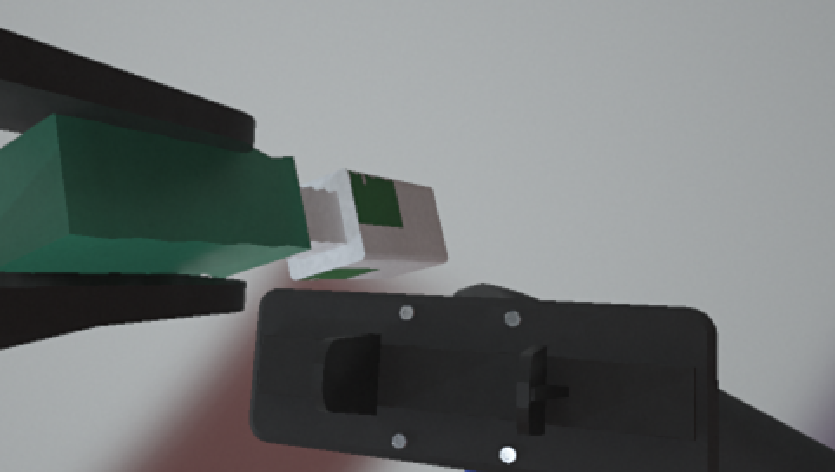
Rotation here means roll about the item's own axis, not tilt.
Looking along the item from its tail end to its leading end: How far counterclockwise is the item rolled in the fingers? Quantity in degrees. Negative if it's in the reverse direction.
+17
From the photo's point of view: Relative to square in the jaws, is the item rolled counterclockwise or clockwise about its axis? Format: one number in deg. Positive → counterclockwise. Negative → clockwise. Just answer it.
+17
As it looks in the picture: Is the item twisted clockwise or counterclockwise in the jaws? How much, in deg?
17 degrees counterclockwise
